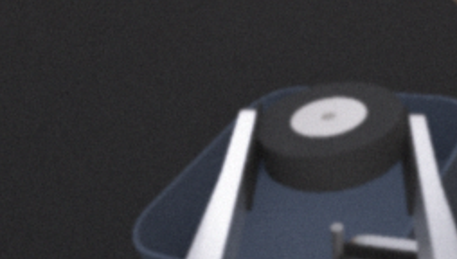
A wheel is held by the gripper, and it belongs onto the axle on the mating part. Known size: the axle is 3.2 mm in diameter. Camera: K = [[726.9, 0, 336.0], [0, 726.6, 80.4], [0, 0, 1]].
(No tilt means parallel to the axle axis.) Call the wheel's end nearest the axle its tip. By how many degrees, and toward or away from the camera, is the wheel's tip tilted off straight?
5.7 degrees, toward the camera.
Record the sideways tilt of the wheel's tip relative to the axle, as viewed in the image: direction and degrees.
Right, 7.8°
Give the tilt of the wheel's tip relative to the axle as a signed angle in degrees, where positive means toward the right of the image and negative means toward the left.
+7.8°
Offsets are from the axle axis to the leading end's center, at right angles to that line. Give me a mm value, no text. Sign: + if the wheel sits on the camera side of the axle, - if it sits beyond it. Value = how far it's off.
-1.1
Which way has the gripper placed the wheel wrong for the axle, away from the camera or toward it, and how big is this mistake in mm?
Away from the camera, 1.1 mm.
